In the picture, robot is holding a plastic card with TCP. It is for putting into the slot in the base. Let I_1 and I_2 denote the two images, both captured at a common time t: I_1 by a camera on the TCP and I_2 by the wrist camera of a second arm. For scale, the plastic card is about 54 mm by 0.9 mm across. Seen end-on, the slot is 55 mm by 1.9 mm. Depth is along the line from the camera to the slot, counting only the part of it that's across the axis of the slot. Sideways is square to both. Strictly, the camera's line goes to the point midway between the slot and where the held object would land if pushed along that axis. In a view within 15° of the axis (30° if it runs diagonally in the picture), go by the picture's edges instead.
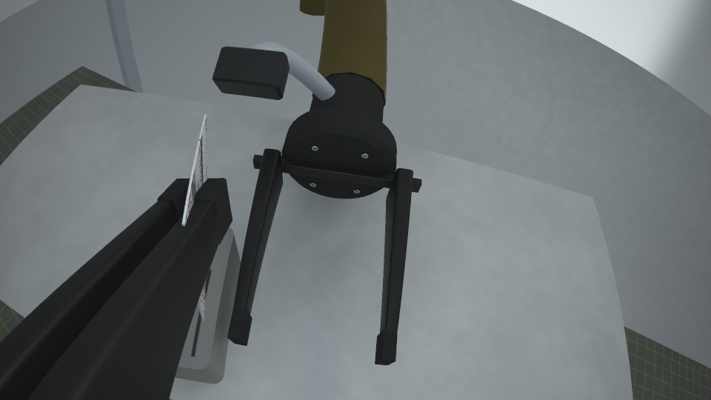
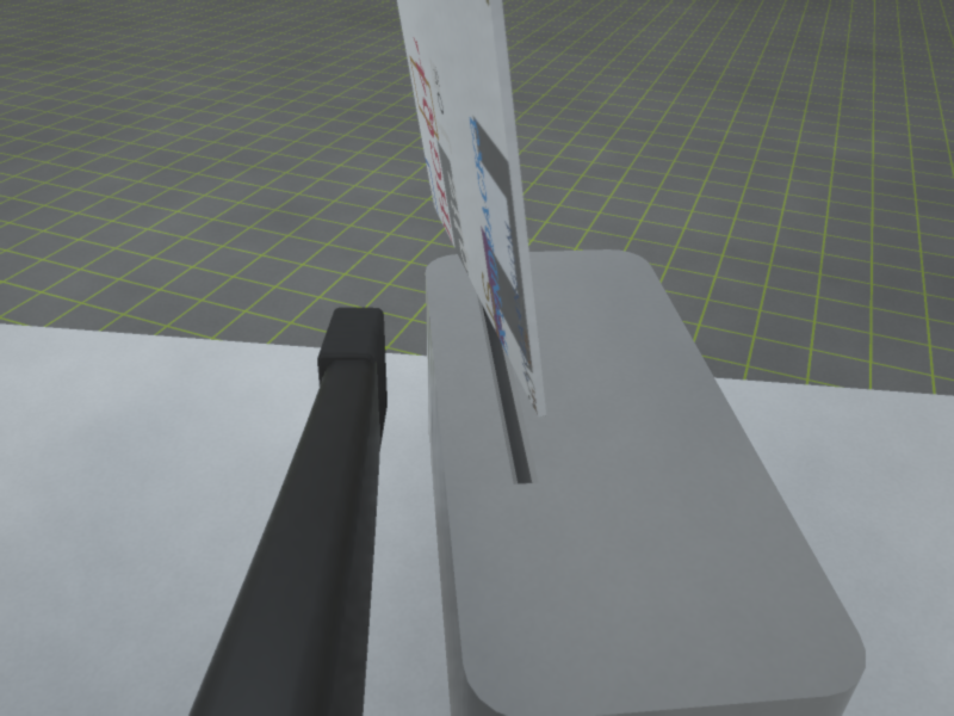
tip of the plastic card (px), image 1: (205, 274)
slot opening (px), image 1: (200, 310)
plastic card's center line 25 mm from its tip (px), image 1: (202, 250)
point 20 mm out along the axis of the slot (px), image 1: (192, 295)
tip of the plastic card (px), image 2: (478, 290)
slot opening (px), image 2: (499, 357)
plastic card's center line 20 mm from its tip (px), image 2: (455, 141)
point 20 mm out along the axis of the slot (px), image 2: (504, 243)
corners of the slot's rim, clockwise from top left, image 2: (476, 273), (486, 273), (532, 477), (517, 477)
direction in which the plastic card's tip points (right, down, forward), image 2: [0.13, 0.80, 0.59]
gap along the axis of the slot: 2.03 cm
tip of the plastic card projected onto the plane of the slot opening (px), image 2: (476, 412)
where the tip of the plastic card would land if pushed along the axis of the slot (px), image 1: (213, 291)
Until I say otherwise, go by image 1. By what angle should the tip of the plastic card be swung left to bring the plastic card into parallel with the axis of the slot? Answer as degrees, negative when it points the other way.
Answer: -7
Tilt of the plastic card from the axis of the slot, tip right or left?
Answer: left
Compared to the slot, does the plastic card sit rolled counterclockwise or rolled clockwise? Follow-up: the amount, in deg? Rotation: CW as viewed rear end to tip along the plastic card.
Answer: 8° counterclockwise
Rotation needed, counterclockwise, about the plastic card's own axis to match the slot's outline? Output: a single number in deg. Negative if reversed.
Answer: -8
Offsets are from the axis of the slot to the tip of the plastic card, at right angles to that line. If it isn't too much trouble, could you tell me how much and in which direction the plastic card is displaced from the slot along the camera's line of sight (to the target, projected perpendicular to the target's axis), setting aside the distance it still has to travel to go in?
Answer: 7.6 mm away from the camera
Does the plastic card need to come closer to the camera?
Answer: Yes.
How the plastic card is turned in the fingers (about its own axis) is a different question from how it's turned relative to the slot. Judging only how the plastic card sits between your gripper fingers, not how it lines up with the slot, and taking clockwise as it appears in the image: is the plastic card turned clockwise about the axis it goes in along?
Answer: No
